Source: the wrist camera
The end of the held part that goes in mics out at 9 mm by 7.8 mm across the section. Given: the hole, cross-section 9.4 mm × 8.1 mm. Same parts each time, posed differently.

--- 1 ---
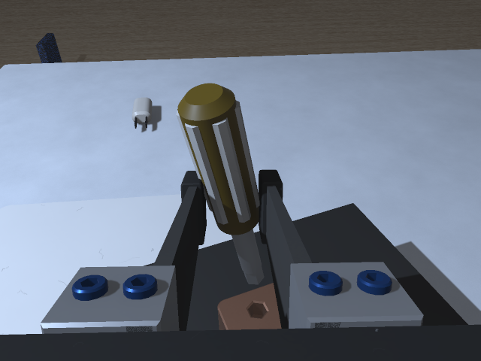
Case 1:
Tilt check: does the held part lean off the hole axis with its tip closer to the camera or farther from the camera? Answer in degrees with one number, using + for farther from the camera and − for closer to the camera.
7

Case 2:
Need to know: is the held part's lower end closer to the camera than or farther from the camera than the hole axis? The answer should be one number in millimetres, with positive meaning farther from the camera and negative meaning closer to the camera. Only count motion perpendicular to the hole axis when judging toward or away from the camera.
3.6

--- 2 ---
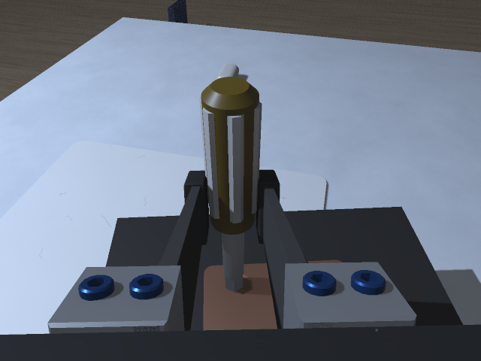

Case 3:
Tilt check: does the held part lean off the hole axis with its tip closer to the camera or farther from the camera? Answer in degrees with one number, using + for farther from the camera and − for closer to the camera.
0

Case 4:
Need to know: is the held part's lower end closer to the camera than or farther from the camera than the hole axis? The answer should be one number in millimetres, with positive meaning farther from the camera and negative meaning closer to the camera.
-0.1

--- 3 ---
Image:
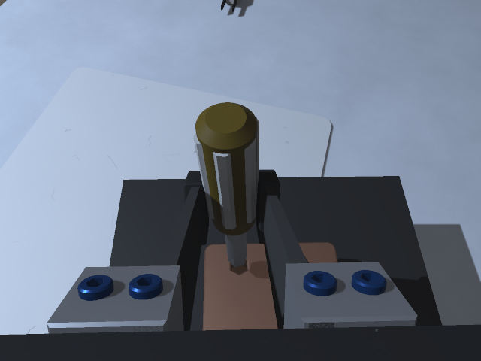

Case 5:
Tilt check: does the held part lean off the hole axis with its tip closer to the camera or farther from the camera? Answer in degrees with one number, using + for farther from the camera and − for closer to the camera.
0

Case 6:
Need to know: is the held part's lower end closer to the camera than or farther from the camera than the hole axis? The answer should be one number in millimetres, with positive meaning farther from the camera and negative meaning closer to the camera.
-1.1
